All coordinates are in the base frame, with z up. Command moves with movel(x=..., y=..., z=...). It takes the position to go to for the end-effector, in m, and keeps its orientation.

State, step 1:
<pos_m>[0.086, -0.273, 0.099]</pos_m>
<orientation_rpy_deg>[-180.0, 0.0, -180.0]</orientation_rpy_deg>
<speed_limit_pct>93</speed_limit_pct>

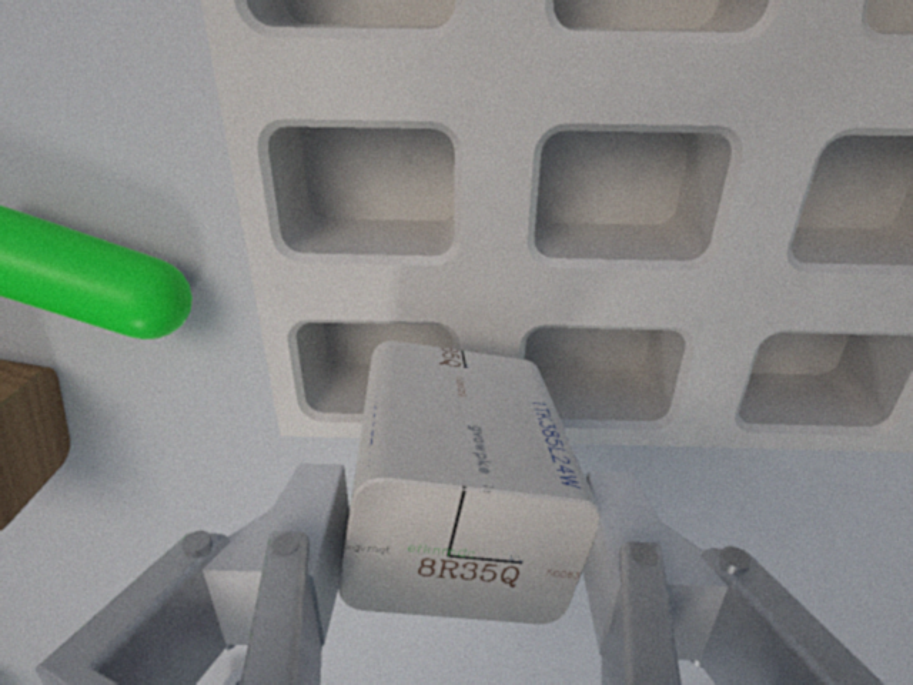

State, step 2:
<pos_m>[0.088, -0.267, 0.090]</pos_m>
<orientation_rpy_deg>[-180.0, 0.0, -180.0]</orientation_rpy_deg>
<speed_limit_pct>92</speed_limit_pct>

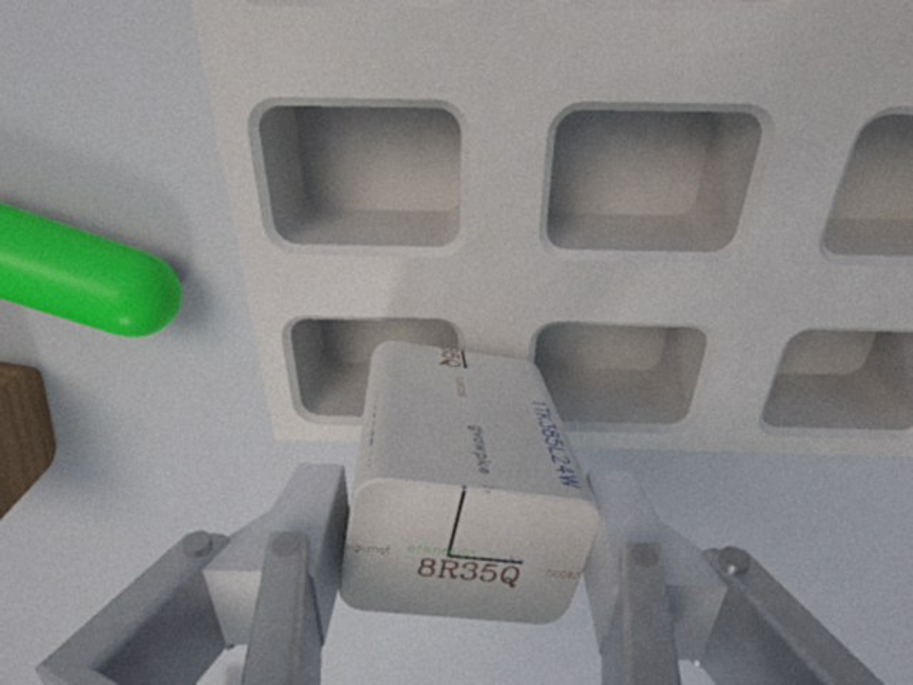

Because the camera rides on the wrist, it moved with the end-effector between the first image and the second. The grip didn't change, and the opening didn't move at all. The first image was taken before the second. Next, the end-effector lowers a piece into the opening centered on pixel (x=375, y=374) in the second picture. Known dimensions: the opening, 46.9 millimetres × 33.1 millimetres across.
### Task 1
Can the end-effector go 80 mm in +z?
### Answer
movel(x=0.088, y=-0.267, z=0.170)
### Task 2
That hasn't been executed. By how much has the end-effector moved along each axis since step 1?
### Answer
[0.002, 0.006, -0.009]
